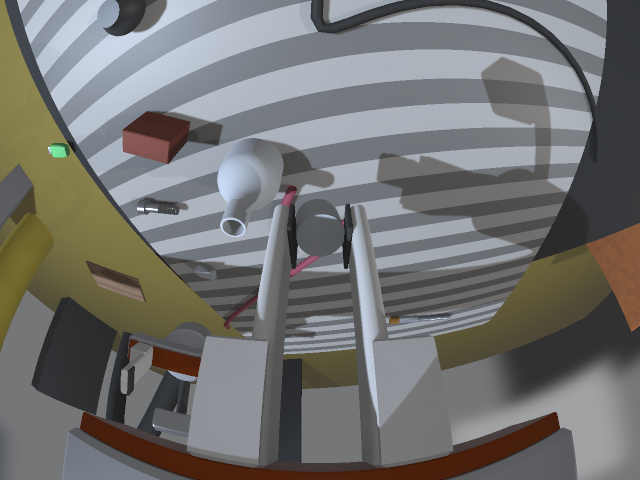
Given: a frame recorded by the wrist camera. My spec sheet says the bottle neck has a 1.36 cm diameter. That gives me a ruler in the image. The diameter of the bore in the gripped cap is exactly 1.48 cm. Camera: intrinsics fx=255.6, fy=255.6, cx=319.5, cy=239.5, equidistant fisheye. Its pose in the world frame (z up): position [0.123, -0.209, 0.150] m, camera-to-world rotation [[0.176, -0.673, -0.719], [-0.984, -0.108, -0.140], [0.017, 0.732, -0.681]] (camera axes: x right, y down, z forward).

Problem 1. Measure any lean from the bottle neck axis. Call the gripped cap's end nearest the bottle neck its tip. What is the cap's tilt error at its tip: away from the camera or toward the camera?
The tip is off by 16° away from the camera.
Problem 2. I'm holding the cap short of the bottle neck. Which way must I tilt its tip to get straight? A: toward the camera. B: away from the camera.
A
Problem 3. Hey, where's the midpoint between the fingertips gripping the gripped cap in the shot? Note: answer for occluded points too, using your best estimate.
[319, 224]
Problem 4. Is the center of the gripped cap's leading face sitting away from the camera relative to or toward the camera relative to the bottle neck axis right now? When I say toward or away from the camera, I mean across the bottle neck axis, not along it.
Toward
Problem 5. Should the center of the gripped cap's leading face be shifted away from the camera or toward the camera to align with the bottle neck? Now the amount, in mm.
17.8 mm away
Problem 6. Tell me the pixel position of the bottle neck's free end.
[233, 228]
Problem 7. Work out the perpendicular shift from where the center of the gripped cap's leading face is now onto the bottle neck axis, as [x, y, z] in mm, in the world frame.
[-14.9, 39.8, 0.0]
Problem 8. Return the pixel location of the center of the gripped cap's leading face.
[317, 218]
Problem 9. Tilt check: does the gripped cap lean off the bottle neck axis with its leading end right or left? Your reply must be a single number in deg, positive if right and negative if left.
-1
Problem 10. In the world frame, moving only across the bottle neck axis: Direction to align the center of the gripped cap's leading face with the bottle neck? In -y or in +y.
+y
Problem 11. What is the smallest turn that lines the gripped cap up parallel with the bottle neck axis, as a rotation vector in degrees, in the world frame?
[-3, -16, 0]
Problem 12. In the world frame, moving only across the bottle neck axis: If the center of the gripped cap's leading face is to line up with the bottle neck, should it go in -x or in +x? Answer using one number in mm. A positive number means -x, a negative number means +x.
14.9
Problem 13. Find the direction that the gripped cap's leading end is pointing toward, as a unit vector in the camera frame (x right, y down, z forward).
[-0.11, -0.52, 0.85]
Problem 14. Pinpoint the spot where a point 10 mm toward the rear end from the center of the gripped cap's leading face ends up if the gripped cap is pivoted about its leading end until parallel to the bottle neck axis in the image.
[317, 234]
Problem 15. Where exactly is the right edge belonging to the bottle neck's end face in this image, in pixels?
[246, 230]
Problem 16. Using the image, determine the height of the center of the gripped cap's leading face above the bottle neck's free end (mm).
2.8
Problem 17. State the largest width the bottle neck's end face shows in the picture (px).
27
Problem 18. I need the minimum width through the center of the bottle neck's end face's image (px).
19
